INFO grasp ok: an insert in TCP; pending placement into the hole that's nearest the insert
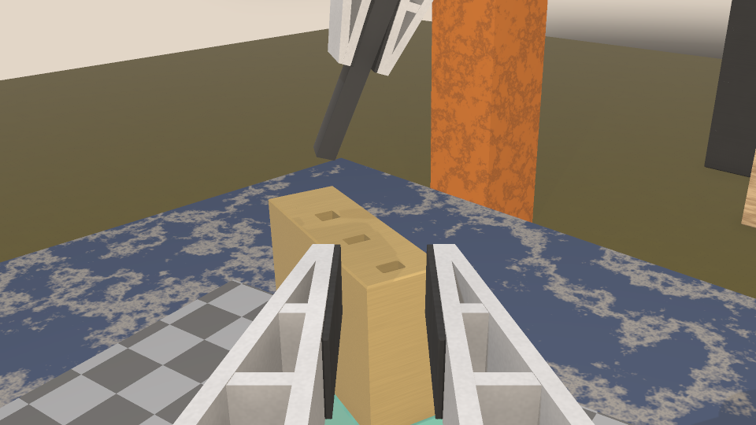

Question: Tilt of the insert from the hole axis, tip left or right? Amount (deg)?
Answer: 21° left

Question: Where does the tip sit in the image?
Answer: (324, 153)

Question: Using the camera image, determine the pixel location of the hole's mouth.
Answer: (327, 215)

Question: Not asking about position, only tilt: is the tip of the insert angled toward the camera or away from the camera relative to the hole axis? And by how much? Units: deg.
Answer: 11° away

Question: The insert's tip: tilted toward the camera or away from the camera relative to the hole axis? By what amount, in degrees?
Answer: 11° away

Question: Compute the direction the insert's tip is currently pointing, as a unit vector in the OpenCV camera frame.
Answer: [-0.36, 0.79, 0.50]

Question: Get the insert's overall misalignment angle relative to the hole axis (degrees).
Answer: 24

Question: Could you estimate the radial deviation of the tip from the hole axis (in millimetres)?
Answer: 0.0
